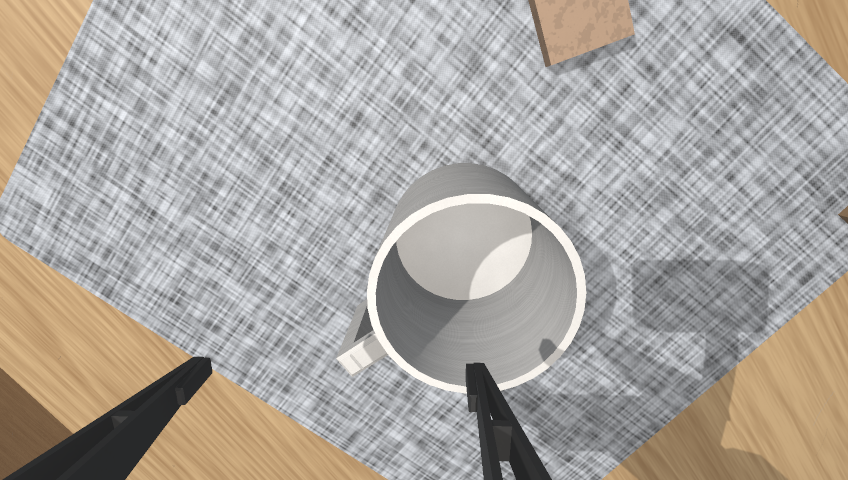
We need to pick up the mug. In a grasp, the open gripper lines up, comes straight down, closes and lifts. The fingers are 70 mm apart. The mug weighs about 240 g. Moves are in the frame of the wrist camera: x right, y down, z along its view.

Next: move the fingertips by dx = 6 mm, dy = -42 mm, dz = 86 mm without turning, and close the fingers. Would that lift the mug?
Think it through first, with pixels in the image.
Open fingertips: (312, 224) and (460, 226)
Their height above the table: 49 mm
Way in: clear.
The fingers overlap it by 40 mm from their tips.
Width at the pads: 6 mm
Once gripped, the pads press on it head-on.
Weight: about 240 g
Center of mass: (457, 263), 39 mm horizontally from the middle of where it's gripped
The pads can hold that.
Answer: Yes

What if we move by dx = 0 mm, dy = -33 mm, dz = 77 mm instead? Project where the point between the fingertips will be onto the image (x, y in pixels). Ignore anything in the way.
(371, 244)

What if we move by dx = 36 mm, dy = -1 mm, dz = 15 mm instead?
(463, 349)

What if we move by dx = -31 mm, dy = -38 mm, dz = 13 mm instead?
(244, 230)

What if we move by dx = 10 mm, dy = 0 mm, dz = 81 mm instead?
(394, 315)

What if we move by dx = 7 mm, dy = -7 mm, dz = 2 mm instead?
(362, 339)

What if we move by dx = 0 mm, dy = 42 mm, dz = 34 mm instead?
(357, 457)

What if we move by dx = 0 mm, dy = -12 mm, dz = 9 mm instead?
(344, 316)
